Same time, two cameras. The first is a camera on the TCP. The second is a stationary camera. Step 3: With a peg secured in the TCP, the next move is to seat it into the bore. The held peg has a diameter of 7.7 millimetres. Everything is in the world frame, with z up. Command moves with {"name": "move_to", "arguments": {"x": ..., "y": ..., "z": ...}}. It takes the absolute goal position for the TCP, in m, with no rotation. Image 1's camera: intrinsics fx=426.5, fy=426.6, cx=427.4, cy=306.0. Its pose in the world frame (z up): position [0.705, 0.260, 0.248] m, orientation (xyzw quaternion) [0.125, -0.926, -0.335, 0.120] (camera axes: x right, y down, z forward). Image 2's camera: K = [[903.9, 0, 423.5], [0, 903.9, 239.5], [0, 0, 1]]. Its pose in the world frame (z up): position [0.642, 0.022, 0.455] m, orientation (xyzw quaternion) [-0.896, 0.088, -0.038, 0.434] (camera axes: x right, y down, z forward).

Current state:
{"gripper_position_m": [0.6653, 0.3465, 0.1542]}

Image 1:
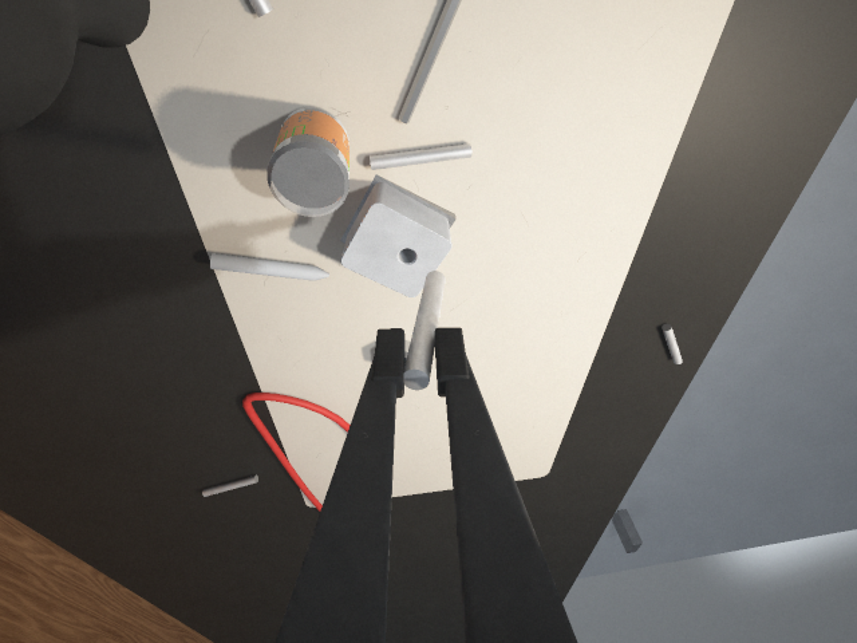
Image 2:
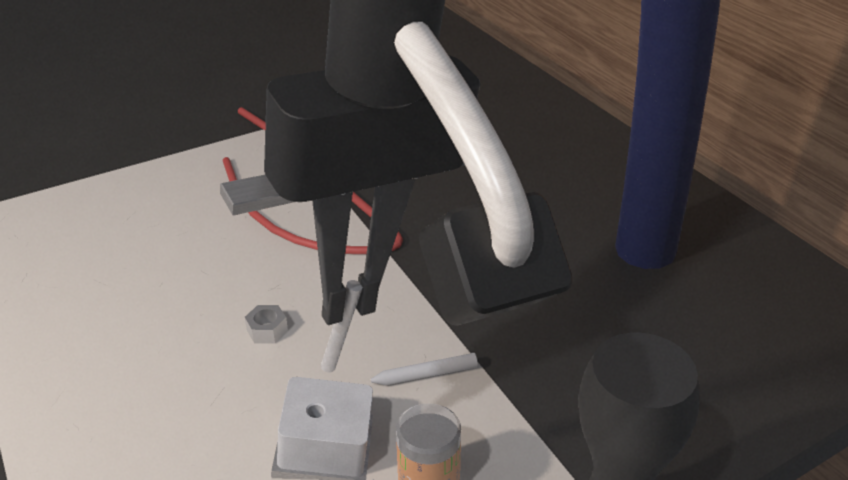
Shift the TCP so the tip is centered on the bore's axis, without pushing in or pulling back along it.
{"name": "move_to", "arguments": {"x": 0.6667, "y": 0.3848, "z": 0.1552}}
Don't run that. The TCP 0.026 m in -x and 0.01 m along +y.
{"name": "move_to", "arguments": {"x": 0.6393, "y": 0.3565, "z": 0.1542}}
